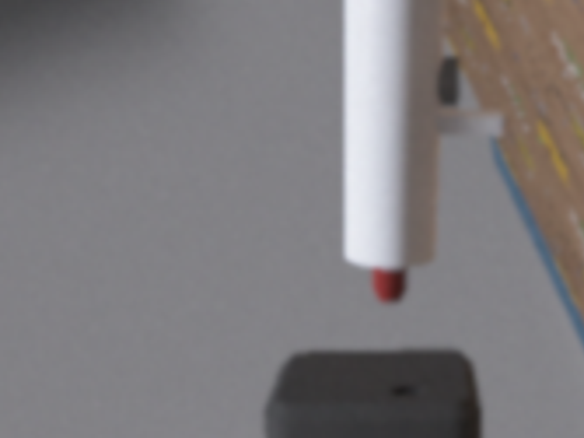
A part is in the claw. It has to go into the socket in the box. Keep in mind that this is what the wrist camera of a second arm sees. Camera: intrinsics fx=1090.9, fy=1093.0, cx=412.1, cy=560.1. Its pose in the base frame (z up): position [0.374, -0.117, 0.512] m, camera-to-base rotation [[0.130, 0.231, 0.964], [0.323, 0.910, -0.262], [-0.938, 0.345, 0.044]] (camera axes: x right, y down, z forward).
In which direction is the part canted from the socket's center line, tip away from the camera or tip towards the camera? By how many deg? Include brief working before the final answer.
If it were straight, the part would be seen about 77° from end-on
It's seen about 73° from end-on
Its tail end leans 77 - 73 = 4° towards the camera, so its tip points away from the camera
So: 4° away
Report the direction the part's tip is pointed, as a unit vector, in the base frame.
[0.68, 0.65, 0.35]
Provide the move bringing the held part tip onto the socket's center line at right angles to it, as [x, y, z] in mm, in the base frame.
[-0.1, 0.8, -1.5]
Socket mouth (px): (407, 391)
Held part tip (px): (390, 300)
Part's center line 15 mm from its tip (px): (393, 150)
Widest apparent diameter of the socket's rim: 35 px
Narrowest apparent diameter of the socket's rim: 11 px
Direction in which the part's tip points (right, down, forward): [-0.03, 0.87, 0.50]
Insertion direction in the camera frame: [0.02, 0.90, 0.44]
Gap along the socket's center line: 9.9 mm
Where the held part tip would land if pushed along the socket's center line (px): (392, 390)
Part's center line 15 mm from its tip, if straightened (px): (386, 149)
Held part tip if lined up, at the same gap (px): (405, 300)
